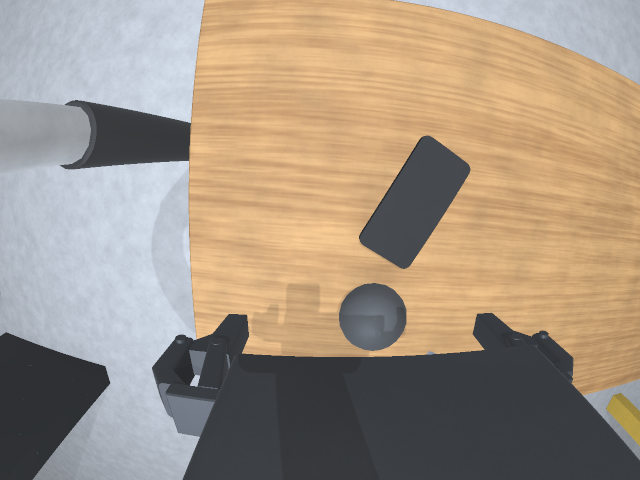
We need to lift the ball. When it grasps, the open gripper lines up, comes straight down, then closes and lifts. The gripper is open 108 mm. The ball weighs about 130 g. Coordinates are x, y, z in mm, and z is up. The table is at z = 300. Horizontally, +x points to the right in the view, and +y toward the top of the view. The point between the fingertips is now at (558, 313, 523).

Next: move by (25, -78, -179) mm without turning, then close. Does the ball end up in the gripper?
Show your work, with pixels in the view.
Open fingertips: (314, 309) and (416, 308)
Their height above the table: 44 mm
Way in: clear.
The fingers overlap it by 28 mm from their tips.
Width at the pads: 68 mm
Once gripped, the pads press on it about 15° from head-on.
Weight: about 130 g
Center of mass: (372, 316), 13 mm horizontally from the middle of where it's gripped
The pads can hold that.
Answer: Yes.

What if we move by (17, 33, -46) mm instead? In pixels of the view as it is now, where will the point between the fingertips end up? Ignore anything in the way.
(389, 235)

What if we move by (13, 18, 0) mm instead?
(396, 291)

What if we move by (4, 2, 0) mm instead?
(374, 324)

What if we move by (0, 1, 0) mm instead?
(366, 326)

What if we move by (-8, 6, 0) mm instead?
(348, 318)

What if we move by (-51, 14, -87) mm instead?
(278, 247)

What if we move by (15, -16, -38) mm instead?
(383, 320)

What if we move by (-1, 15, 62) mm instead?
(389, 391)
